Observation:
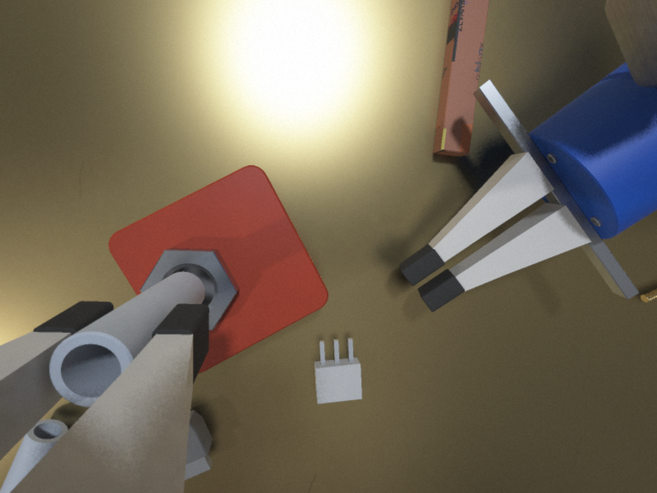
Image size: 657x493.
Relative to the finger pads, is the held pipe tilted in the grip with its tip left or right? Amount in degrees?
0 deg

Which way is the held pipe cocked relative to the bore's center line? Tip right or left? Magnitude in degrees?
0 deg

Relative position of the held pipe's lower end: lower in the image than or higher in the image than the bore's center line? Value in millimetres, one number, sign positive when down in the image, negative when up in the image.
-2

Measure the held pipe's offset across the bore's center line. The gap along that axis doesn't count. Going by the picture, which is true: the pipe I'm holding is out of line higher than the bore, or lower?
higher

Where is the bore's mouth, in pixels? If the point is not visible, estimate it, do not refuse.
[188, 291]

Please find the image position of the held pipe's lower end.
[183, 292]

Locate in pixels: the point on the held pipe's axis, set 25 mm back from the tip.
[162, 309]

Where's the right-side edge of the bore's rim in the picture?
[213, 290]

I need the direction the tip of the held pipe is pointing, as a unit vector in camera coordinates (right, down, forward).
[-0.12, -0.11, 0.99]

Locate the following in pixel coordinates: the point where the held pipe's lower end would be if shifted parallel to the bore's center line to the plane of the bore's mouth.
[189, 287]
